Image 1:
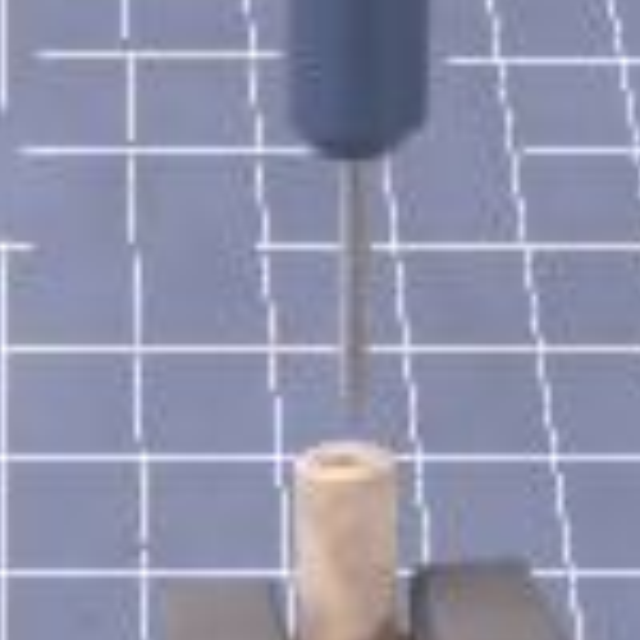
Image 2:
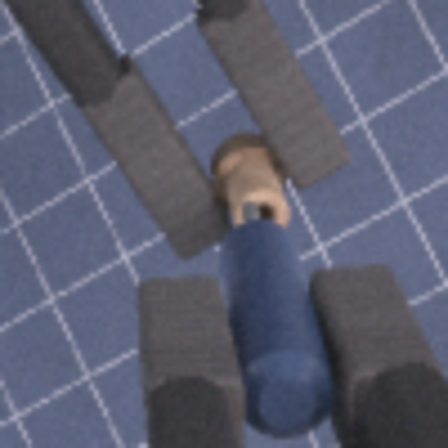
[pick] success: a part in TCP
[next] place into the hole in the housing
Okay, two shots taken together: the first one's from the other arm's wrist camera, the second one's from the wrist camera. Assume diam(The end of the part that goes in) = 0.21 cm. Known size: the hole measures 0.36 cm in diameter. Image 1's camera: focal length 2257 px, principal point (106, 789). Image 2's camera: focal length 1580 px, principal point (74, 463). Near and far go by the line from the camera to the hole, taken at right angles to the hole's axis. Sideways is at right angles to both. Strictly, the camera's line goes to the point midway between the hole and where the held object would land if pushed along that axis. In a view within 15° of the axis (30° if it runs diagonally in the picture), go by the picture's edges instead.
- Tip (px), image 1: (353, 429)
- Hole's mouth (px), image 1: (344, 457)
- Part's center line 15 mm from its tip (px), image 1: (355, 222)
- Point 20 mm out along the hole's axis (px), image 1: (337, 186)
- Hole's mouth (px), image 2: (262, 217)
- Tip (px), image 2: (247, 201)
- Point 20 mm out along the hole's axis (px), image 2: (280, 270)
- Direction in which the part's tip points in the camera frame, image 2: [0.04, -0.45, 0.89]
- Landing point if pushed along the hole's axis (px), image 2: (245, 192)
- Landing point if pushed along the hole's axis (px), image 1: (354, 477)

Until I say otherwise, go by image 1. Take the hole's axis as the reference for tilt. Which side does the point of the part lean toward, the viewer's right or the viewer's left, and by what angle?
The viewer's left, 2°

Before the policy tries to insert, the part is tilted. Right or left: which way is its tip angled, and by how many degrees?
Left, 2 degrees

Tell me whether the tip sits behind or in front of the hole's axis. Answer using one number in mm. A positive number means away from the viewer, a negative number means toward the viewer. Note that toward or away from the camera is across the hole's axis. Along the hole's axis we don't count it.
-4.3

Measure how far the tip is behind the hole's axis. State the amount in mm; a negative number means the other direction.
-4.3

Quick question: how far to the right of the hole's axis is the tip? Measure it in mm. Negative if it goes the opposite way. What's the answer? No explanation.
0.7

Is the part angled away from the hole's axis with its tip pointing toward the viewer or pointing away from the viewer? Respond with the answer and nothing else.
Away

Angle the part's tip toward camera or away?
toward
